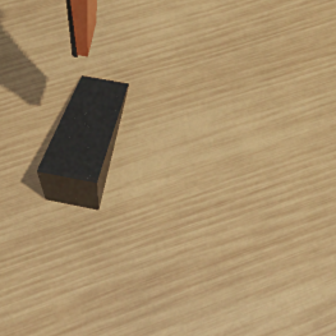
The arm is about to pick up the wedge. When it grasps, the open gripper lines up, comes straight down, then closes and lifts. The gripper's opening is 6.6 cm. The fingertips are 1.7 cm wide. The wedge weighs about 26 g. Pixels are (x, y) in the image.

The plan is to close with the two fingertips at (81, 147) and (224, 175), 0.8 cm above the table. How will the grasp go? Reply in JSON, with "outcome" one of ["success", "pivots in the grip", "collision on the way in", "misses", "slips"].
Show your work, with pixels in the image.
Way in: a finger hits the wedge at (74, 146).
Answer: {"outcome": "collision on the way in"}
